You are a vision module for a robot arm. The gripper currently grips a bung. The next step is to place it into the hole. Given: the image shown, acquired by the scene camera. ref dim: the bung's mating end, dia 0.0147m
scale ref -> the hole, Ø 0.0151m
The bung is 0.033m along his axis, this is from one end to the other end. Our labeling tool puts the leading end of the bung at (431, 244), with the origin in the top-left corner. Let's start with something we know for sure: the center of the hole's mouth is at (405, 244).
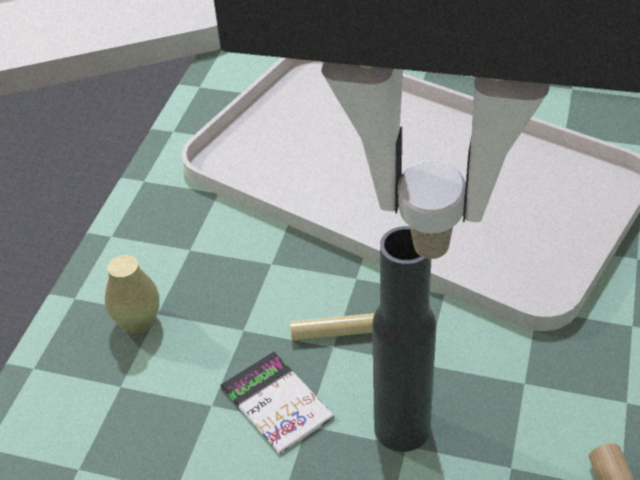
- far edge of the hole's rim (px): (406, 228)
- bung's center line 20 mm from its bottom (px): (431, 209)
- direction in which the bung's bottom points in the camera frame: [0.09, 0.55, 0.83]
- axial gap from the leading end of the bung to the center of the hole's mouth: 6.6 mm
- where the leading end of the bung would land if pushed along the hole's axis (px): (431, 257)
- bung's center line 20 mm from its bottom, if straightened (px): (433, 200)

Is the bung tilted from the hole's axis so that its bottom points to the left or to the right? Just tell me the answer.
right

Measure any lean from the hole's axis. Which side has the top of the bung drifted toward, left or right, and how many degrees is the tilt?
Left, 2°

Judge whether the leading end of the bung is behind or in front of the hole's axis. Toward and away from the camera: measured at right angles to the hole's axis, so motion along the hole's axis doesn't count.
in front

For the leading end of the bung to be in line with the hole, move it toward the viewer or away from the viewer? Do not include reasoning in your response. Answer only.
away

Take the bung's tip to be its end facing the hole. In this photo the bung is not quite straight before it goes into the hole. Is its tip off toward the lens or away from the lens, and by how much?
Away from the lens, 11°
